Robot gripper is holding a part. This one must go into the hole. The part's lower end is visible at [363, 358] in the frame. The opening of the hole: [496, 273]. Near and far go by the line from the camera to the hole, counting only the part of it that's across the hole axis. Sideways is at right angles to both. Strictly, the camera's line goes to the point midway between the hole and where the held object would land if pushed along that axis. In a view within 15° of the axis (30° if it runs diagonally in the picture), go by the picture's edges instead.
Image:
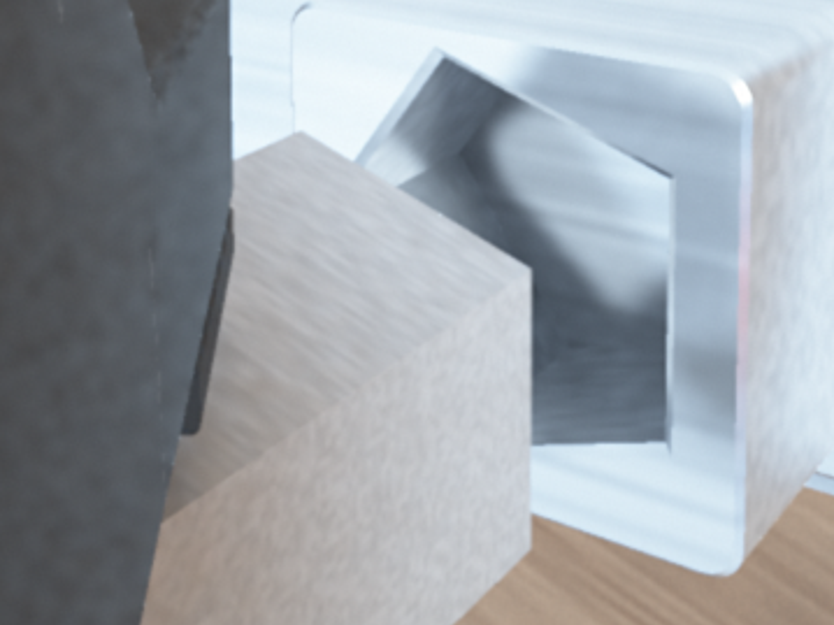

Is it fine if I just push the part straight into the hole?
Yes. It's lined up and straight, so slide it straight in.
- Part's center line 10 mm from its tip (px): [235, 443]
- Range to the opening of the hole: 9.6 cm
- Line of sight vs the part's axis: 42.4°
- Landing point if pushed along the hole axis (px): [499, 268]
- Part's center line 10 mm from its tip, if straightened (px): [235, 442]
